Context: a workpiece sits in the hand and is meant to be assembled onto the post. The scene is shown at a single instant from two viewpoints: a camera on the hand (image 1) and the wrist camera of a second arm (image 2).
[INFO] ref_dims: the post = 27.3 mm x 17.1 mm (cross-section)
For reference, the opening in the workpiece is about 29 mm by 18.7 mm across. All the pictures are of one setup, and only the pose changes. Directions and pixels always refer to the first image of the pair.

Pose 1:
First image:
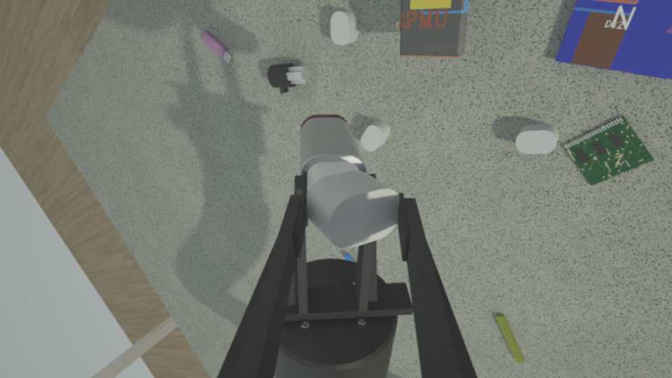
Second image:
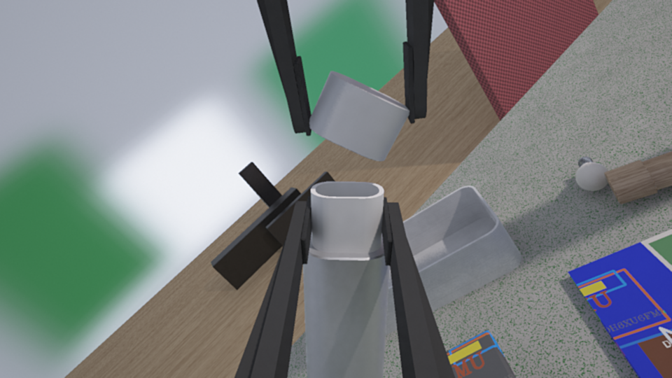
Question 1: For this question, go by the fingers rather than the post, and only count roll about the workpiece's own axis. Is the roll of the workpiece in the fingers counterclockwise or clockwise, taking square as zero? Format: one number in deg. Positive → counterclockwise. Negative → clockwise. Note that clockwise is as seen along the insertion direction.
0
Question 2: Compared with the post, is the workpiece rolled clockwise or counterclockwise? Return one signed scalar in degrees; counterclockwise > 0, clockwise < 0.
0
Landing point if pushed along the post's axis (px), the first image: (336, 181)
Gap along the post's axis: 16.8 mm

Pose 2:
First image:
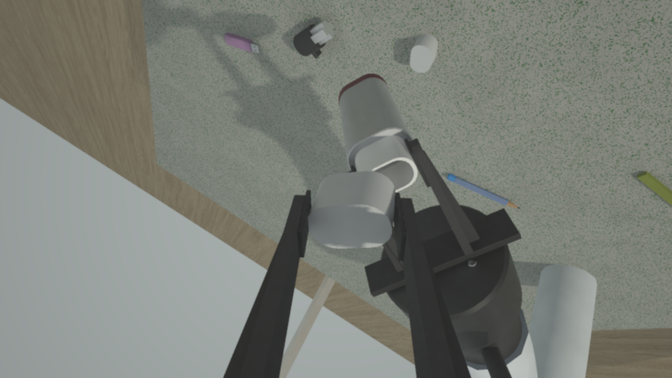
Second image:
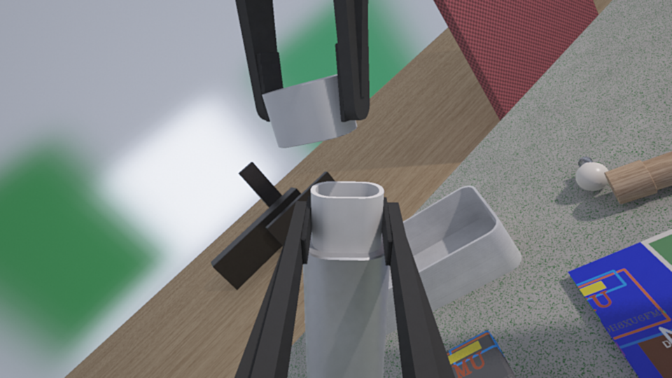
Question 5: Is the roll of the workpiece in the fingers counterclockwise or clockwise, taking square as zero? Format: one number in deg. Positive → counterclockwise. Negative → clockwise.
14
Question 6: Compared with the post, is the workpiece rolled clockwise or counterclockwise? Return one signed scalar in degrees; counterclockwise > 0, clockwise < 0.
-15
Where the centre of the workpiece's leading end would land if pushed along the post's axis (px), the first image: (353, 171)
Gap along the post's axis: 17.3 mm

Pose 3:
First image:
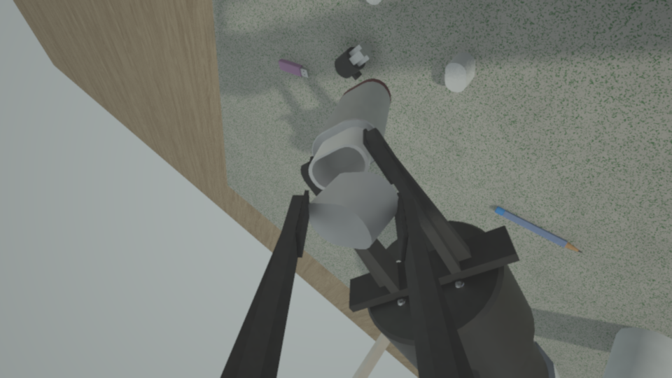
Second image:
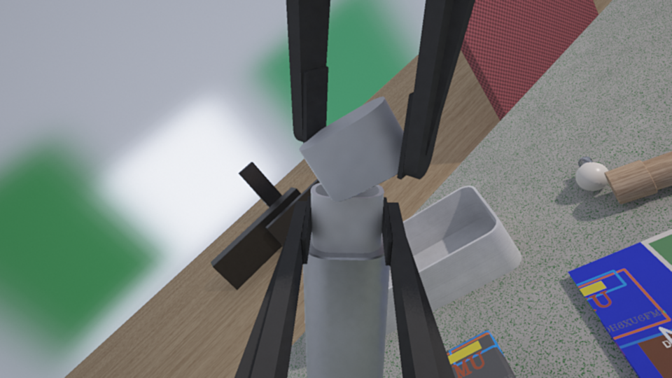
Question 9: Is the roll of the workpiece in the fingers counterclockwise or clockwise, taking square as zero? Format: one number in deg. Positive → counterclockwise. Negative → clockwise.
32
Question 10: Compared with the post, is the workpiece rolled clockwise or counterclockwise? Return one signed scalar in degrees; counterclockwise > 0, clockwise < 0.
-7
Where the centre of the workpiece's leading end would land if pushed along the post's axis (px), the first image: (368, 183)
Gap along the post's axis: 9.7 mm

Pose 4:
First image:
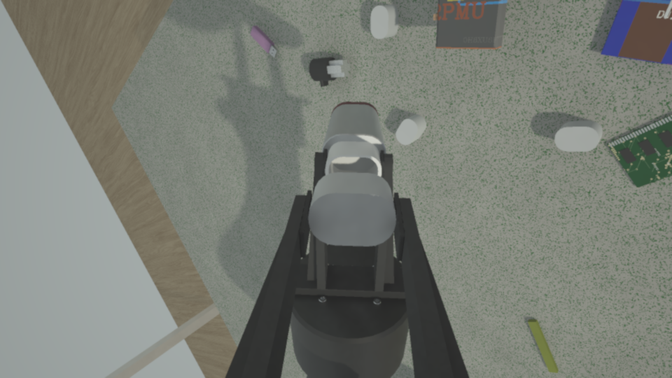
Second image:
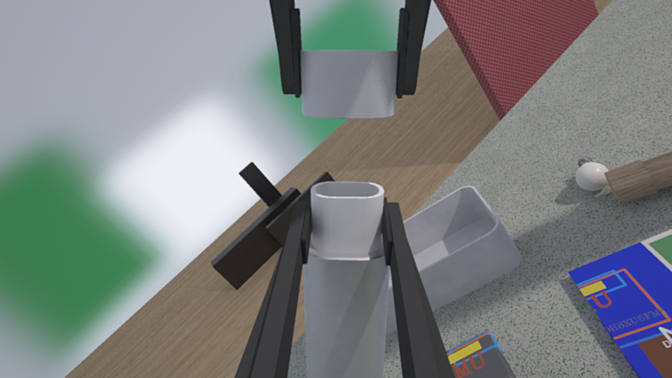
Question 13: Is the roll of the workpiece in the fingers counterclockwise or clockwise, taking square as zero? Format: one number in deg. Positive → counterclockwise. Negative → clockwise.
0
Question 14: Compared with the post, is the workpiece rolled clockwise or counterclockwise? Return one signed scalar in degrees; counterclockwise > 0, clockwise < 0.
0
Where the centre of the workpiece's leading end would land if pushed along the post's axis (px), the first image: (353, 171)
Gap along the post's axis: 28.5 mm

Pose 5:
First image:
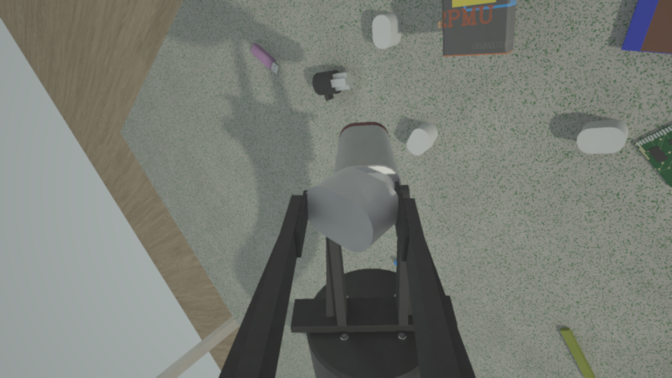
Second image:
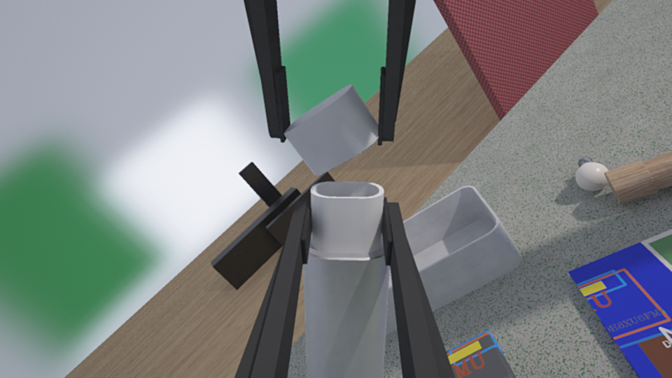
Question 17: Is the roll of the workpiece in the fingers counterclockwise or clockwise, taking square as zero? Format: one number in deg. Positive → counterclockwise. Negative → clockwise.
-8
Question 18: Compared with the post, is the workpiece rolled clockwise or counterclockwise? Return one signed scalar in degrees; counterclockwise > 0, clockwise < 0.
-14
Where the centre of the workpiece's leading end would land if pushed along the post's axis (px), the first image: (366, 186)
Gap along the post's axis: 11.3 mm
